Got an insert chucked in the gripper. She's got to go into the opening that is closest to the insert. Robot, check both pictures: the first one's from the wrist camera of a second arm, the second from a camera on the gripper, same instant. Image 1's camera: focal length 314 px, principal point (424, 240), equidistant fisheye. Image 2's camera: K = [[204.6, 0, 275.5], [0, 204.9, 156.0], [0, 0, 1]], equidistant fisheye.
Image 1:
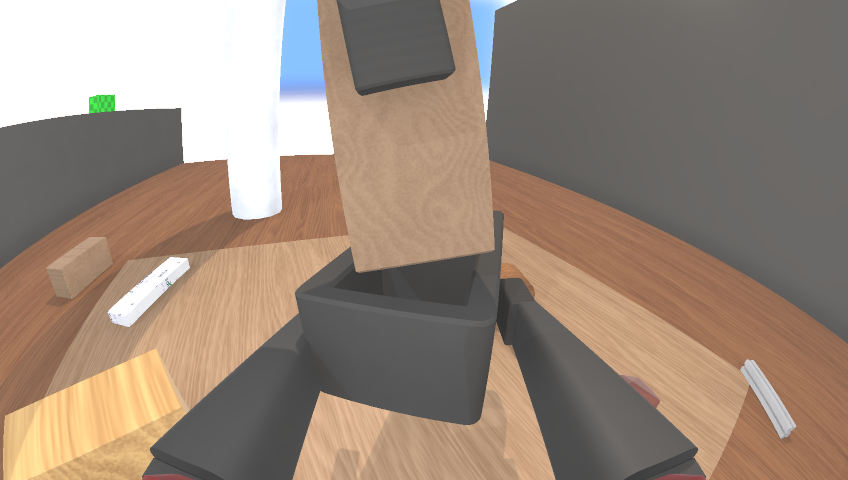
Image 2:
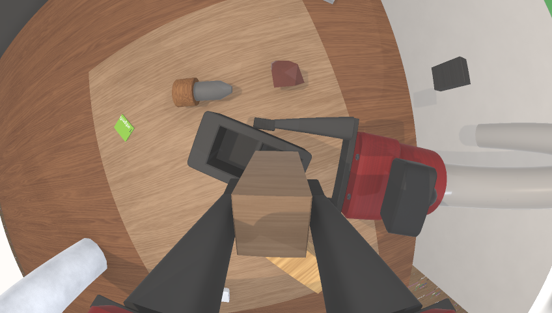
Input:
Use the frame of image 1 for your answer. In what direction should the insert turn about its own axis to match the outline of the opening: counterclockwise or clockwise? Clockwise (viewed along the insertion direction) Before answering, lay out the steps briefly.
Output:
Across its leading end, its midline runs from (363, 250) to (473, 233)
Matched to the opening, that would run from (368, 242) to (475, 240)
So it's rolled about 22° counterclockwise
Answer: Clockwise
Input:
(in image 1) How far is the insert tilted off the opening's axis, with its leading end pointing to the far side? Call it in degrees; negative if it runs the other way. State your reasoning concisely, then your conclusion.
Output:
If it were straight, the insert would be seen about 70° from end-on
It's seen about 71° from end-on
Its back end leans 71 - 70 = 1° to the far side, so its leading end points to the near side
Answer: -1
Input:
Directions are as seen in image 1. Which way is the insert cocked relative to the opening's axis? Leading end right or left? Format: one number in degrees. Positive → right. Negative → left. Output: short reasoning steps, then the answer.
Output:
Leading end at (418, 241)
30 mm back along its center line: (403, 122)
If it were straight, that would be at (417, 121)
The difference has a component of 14.2 px left
At about 4.23 px/mm, that's 14.2 / 4.23 = 3.4 mm
Its back end leans asin(3.4 / 30) = 7° that way, so its leading end points right
Answer: 7
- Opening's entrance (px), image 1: (412, 266)
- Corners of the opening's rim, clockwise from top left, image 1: (331, 285), (380, 241), (477, 250), (463, 303)
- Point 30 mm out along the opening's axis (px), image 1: (411, 152)
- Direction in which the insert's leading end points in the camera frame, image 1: [0.12, 0.94, 0.32]
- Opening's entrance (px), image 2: (274, 171)
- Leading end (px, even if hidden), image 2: (276, 171)
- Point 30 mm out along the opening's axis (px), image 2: (274, 181)
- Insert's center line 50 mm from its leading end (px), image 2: (273, 203)
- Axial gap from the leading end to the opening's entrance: 7.5 mm
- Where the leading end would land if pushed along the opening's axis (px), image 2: (276, 169)
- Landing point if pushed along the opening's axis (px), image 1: (419, 268)
